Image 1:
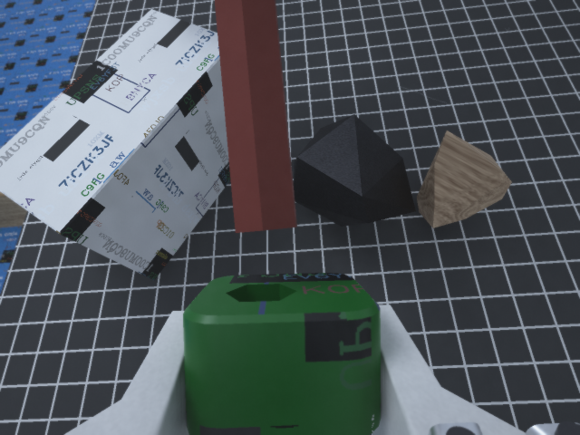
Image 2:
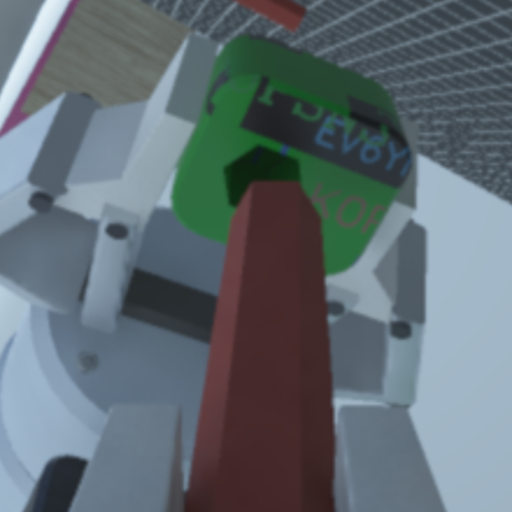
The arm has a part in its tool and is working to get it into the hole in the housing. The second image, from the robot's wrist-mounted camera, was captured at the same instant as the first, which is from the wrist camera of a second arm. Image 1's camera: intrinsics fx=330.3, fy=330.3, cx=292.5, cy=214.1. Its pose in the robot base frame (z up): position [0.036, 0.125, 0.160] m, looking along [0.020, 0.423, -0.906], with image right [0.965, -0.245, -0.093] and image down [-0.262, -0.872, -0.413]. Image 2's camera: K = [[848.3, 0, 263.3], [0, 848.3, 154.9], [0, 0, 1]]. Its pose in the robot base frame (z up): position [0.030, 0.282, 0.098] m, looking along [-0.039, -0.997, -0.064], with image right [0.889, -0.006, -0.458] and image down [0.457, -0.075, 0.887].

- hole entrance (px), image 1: (261, 292)
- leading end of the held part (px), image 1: (267, 229)
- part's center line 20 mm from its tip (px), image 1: (258, 134)
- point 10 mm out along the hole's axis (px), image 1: (260, 243)
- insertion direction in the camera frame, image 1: [0.02, 1.00, 0.04]
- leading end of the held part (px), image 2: (276, 218)
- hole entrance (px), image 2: (263, 182)
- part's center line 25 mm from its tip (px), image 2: (272, 303)
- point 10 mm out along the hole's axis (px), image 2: (263, 213)
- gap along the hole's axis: 13 mm
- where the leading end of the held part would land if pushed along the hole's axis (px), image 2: (275, 179)
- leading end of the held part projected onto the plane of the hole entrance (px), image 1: (269, 289)
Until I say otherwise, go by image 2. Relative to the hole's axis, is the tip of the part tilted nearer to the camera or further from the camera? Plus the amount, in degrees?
5.7 degrees further
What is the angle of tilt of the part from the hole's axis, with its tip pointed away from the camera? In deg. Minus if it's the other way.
5.7
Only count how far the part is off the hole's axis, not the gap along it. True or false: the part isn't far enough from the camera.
True
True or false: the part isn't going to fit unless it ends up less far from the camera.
False
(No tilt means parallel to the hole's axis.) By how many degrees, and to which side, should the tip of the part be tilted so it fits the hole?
2.1° to the left
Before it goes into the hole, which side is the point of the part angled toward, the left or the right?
It's angled toward the right.
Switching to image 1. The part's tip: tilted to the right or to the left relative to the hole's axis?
right
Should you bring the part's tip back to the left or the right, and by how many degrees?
The left, 4.1°
